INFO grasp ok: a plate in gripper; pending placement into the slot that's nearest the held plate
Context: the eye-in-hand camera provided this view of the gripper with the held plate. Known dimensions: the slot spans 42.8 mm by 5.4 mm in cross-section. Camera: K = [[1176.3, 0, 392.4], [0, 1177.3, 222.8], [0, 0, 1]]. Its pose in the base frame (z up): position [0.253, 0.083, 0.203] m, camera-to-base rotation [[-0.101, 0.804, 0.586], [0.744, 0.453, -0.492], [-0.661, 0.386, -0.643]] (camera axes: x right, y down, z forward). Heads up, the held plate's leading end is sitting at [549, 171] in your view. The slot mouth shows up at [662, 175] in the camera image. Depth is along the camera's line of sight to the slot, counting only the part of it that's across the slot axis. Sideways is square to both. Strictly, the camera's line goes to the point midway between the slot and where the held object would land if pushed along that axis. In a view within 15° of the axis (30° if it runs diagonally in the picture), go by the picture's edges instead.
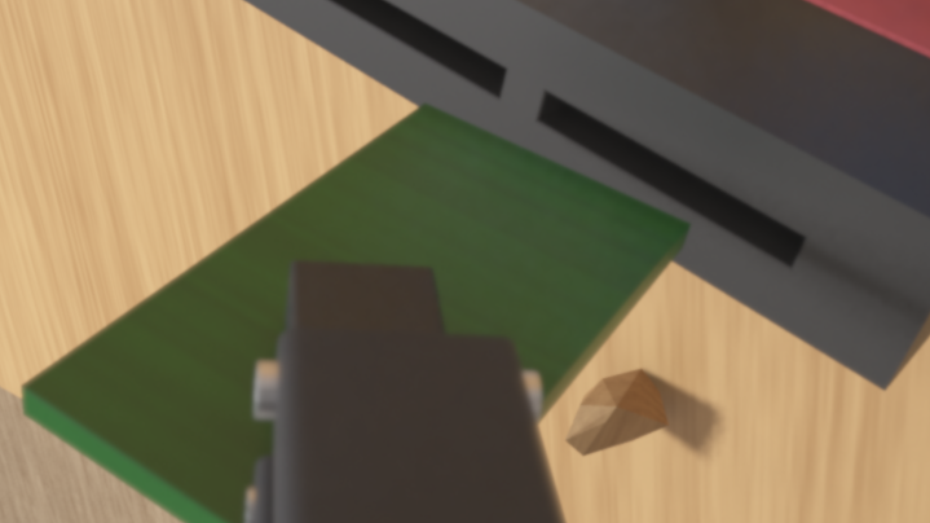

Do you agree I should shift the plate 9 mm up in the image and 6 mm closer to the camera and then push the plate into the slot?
No. That move goes the wrong way. Swing the plate's rear end 6.5° up in the image and 4.7° farther from the camera, pivoting on its tip. Move the plate 9 mm down in the image and 6 mm closer to the camera. Then slide it straight in.
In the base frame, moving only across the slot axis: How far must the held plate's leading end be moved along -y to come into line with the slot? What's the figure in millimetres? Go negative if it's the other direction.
-11
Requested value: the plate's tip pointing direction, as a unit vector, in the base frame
[0.00, -0.14, -0.99]
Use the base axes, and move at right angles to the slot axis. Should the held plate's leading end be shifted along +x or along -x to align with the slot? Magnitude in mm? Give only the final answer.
+x, 1 mm
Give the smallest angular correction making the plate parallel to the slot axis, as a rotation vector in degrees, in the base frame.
[8, 0, 0]
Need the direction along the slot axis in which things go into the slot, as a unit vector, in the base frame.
[0.00, 0.00, -1.00]
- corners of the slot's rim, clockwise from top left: [545, 91], [805, 237], [790, 268], [537, 121]
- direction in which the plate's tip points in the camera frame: [0.55, -0.44, 0.71]
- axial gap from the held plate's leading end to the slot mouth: 13 mm
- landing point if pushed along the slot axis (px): [600, 139]
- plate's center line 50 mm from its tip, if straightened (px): [288, 334]
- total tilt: 8.0°
